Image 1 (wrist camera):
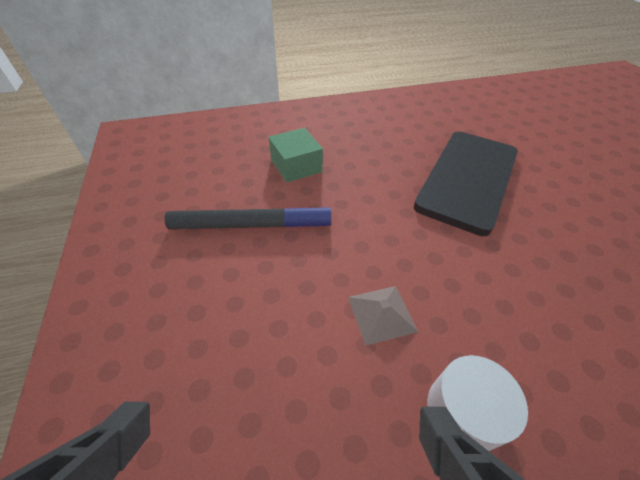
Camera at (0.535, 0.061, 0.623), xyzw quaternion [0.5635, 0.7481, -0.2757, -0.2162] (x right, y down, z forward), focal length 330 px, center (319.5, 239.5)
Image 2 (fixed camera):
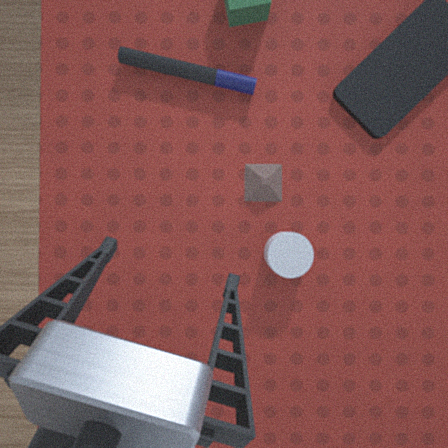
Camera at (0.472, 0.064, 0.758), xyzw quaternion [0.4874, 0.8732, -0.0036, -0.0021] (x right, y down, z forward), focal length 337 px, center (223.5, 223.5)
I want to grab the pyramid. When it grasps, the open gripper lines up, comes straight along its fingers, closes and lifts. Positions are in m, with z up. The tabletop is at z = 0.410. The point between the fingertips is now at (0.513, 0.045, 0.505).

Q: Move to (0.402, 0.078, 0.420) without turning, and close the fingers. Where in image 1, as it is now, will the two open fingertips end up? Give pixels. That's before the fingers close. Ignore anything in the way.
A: (329, 295) and (450, 297)

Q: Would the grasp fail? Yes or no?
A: Yes

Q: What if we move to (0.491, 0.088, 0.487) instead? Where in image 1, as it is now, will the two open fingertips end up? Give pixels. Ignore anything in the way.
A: (301, 402) and (527, 406)

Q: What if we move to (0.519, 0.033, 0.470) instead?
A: (150, 446) and (367, 449)
